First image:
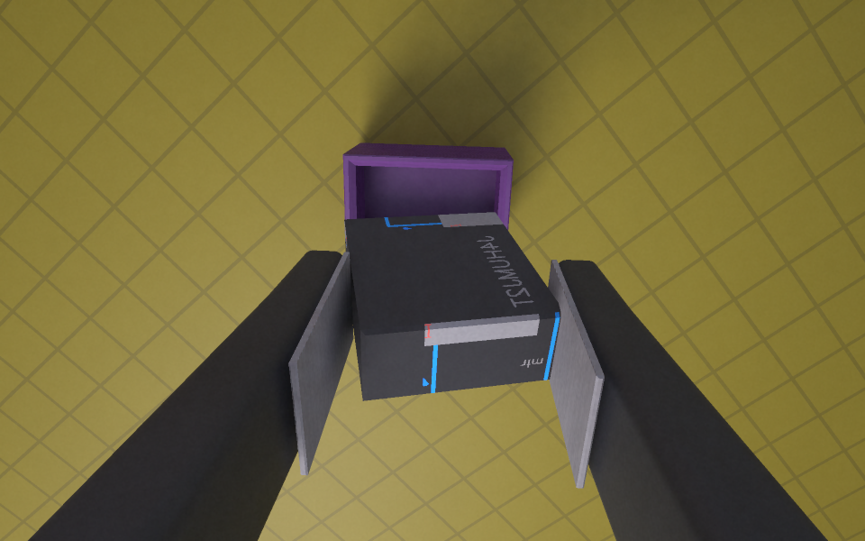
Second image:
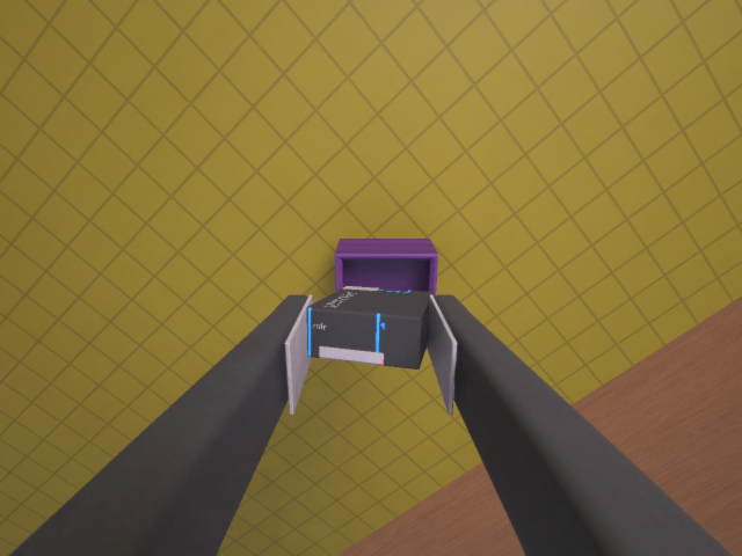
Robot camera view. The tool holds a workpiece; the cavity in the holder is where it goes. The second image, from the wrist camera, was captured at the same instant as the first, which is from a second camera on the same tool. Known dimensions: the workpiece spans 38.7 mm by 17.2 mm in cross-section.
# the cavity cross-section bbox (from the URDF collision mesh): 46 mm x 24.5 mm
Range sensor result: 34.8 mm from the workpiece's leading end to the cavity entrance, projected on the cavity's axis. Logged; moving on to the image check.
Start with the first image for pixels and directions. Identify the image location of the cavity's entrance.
(426, 207)

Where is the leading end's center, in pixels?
(420, 244)

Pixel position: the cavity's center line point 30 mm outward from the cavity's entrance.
(420, 232)

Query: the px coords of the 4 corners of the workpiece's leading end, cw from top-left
(347, 220), (491, 213), (485, 265), (349, 274)

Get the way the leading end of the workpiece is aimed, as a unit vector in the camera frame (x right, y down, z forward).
[-0.21, -0.52, 0.83]

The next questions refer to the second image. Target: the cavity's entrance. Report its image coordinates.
(386, 283)

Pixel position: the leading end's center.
(388, 307)

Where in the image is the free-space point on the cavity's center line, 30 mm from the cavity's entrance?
(388, 307)

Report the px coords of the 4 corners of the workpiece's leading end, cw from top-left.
(348, 287), (432, 293), (430, 328), (348, 321)

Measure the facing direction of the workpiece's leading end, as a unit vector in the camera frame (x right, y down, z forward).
[0.24, -0.14, 0.96]

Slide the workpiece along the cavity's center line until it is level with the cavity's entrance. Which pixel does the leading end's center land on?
(386, 280)

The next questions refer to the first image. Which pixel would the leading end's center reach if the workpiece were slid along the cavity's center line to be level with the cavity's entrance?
(427, 213)

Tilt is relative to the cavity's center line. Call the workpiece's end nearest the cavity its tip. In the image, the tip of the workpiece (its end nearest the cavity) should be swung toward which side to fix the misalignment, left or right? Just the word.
right

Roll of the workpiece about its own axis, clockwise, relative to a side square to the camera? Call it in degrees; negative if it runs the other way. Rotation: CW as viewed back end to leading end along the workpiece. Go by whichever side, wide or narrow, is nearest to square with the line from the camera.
20.0

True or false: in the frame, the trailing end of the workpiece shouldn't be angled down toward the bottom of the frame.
True

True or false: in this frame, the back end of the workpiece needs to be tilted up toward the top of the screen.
True

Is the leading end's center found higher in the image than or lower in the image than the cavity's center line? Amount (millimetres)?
2.0 mm lower

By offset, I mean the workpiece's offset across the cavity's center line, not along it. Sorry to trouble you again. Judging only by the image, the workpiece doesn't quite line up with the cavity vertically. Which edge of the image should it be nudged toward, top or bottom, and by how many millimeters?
Top, 2.0 mm

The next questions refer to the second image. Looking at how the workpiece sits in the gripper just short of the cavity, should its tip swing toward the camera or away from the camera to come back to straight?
Its tip should swing 13.4° toward the camera.
